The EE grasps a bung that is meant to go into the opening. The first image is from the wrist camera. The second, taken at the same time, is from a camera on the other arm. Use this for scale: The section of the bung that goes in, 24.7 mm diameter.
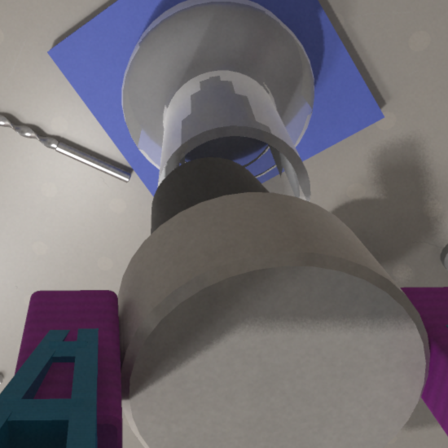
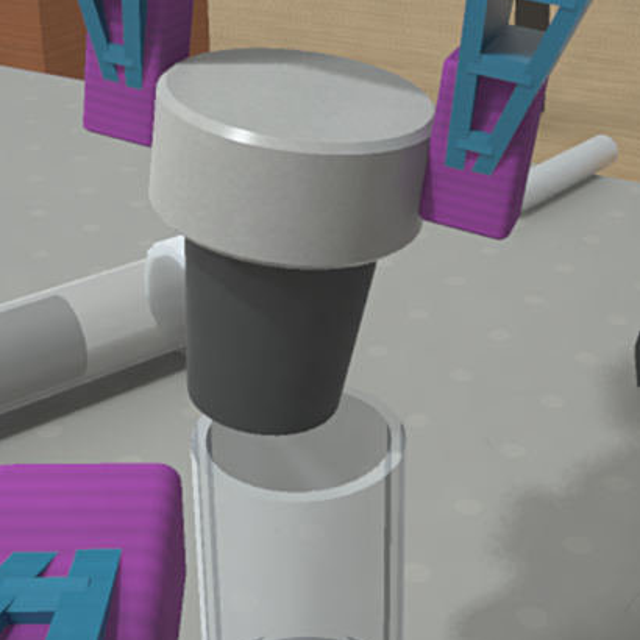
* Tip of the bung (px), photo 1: (207, 209)
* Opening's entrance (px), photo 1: (232, 196)
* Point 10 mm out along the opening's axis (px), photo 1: (236, 222)
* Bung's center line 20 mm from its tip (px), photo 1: (230, 271)
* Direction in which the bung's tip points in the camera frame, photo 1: [-0.01, -0.38, 0.93]
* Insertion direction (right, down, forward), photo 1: [0.13, -0.38, 0.91]
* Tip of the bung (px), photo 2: (263, 389)
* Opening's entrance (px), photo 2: (298, 435)
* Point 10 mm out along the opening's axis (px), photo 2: (297, 371)
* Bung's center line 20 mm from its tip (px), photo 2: (279, 258)
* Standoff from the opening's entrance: 6.1 mm
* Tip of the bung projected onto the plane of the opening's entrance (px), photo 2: (265, 428)
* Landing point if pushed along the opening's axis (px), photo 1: (206, 194)
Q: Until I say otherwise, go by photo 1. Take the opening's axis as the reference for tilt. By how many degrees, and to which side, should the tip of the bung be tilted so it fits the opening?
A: 8° to the right
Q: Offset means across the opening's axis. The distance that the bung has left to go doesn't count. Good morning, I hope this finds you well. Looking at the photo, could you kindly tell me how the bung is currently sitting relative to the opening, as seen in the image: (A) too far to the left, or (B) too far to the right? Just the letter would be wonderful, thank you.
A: A
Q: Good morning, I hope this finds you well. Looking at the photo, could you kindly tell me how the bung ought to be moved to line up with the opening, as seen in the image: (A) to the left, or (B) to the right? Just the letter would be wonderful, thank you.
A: B
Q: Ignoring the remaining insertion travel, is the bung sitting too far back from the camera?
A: No.
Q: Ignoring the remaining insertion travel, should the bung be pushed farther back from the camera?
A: Yes.
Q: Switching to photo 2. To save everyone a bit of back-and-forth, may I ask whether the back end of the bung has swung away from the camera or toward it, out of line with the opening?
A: Toward
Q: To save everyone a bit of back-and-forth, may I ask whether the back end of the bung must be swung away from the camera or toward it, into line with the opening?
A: Away
